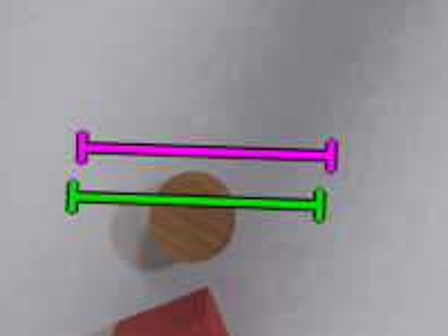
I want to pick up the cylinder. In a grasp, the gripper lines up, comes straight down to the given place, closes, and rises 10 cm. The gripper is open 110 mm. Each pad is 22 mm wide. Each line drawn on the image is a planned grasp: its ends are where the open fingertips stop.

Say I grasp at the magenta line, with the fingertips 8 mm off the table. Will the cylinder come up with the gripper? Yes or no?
No
